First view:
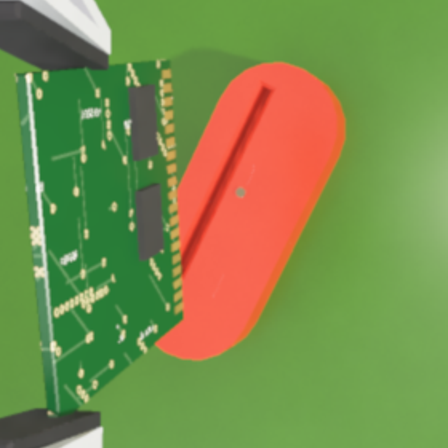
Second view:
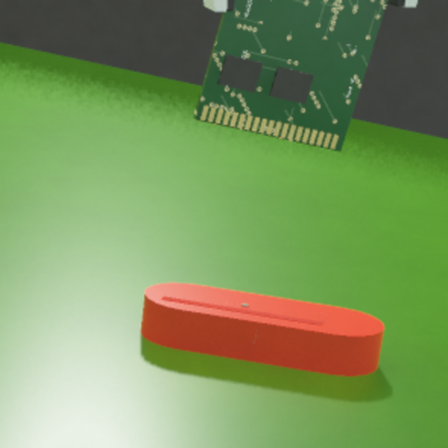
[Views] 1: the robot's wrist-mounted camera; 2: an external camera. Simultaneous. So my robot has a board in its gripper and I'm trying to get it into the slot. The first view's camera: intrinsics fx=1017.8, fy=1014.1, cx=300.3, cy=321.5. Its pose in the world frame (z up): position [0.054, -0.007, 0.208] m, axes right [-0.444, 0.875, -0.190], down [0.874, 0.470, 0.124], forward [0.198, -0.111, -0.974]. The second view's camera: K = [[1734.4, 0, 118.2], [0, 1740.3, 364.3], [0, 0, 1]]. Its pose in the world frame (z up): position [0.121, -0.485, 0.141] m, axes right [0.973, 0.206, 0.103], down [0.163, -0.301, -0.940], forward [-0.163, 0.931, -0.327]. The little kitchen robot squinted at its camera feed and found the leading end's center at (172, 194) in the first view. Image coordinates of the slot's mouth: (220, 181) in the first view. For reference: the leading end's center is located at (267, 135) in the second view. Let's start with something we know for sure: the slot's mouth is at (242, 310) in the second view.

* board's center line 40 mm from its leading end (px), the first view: (59, 247)
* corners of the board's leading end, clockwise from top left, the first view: (160, 60), (170, 60), (184, 318), (174, 318)
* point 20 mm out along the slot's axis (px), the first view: (191, 180)
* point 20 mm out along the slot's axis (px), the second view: (252, 236)
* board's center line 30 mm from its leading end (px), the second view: (302, 19)
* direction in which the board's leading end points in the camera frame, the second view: [-0.26, 0.92, 0.31]
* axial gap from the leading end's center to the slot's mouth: 45 mm
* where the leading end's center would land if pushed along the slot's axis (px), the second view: (245, 305)
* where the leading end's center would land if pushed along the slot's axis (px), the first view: (244, 193)
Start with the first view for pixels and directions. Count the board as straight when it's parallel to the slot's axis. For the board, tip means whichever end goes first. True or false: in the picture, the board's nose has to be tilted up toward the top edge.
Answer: False
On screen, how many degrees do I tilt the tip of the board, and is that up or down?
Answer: 9°, down
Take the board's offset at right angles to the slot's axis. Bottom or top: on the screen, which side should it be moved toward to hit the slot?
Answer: top
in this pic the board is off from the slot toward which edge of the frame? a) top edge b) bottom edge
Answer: b
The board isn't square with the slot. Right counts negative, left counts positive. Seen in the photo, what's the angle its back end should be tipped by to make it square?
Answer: -2°
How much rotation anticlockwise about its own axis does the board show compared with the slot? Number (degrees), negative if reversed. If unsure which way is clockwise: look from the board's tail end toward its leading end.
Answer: 26
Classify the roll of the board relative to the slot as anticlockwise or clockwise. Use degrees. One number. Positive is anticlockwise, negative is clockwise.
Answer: 26
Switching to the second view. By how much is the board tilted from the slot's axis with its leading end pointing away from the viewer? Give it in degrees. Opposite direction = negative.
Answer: -2
